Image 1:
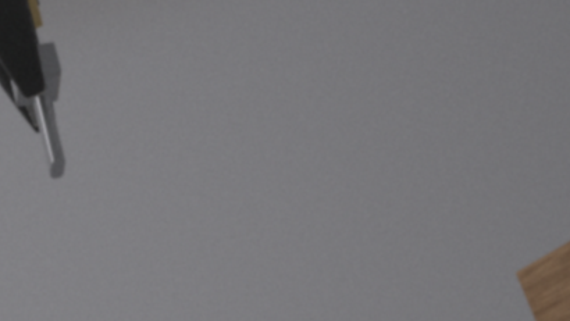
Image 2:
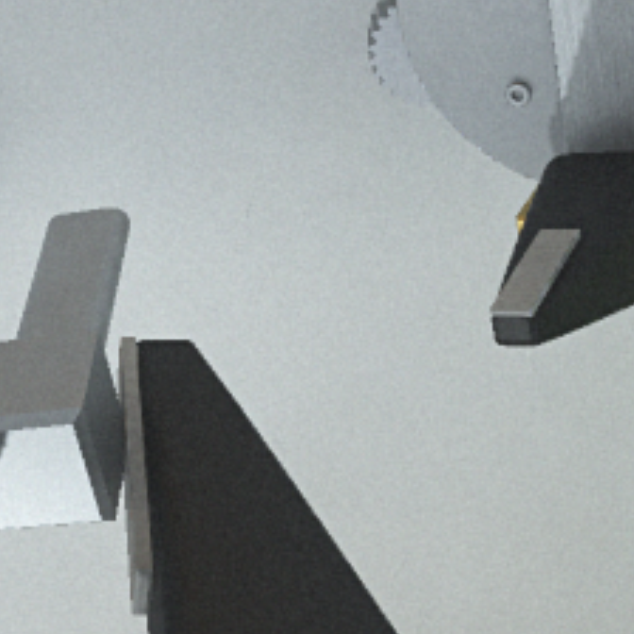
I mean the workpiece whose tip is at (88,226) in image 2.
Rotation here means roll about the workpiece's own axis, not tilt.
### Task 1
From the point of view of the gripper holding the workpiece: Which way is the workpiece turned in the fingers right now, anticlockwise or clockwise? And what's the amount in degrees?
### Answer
15° anticlockwise
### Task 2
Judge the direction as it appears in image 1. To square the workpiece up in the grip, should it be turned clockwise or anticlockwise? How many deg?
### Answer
15° anticlockwise
